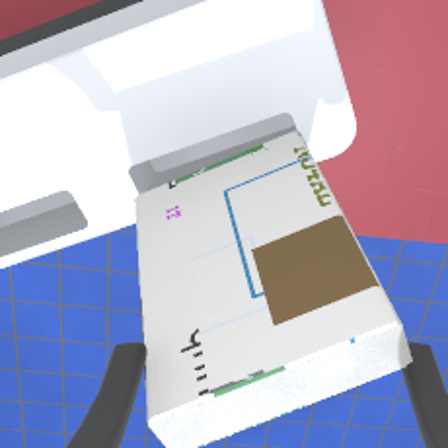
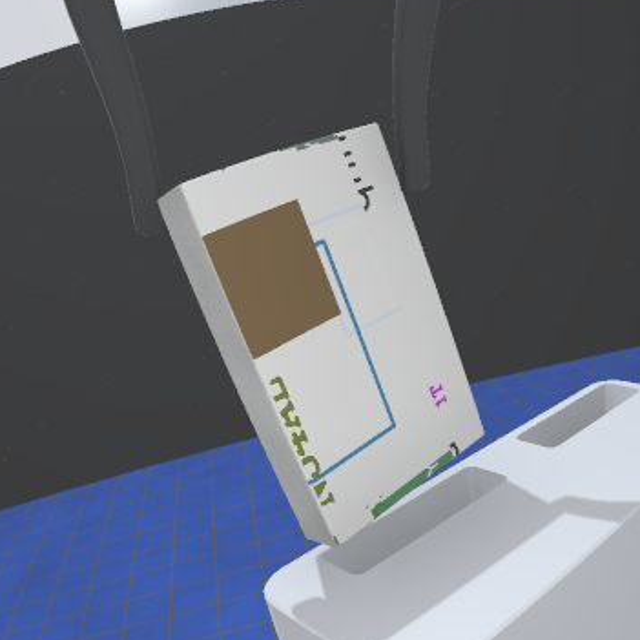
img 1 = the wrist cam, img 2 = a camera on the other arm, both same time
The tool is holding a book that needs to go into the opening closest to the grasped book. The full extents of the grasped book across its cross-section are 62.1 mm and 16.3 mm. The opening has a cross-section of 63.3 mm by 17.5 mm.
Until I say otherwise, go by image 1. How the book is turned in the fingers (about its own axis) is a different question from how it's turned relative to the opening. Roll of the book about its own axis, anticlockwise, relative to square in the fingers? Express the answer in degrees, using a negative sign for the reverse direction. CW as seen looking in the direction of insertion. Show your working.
Across its tip, its midline runs from (143, 214) to (304, 148)
Square in the fingers, that would run from (135, 190) to (308, 172)
So it's rolled about 19° anticlockwise
Answer: +19
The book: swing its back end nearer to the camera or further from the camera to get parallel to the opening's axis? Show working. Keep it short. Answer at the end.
Tip at (223, 181)
50 mm back along its center line: (247, 268)
If it were straight, that would be at (219, 256)
The difference has a component of 11.5 px further from the camera
At about 2.93 px/mm, that's 11.5 / 2.93 = 3.9 mm
Its back end leans asin(3.9 / 50) = 4° that way, so its tip points nearer to the camera
Answer: nearer
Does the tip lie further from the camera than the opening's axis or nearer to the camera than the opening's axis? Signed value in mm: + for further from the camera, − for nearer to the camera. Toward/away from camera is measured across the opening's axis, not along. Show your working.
Image 1: tip at (223, 181), opening at (215, 161)
Image 2: tip at (400, 482), opening at (420, 514)
Let g be the gap along the axis, d the offset away from image 1's camera, and s the offset to the right in image 1
s ≈ 3.3 mm
In image 1 it looks 6.8 mm out along the axis: 0.4 g + 0.92 d - 0.02 s = 6.8
In image 2 it looks 10.0 mm out along the axis: 0.87 g + 0.48 d - 0.13 s = 10.0
Solving: g = 10.4 mm, d = 3.0 mm
Answer: +3.0
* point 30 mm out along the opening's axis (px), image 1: (212, 198)
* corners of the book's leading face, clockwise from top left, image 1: (133, 197), (298, 129), (310, 165), (153, 230)
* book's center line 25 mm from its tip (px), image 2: (370, 405)
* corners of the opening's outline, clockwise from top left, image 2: (318, 556), (469, 464), (510, 477), (357, 577)
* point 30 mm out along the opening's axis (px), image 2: (404, 420)
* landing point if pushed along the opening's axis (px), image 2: (406, 513)
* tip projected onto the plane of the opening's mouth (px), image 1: (224, 169)
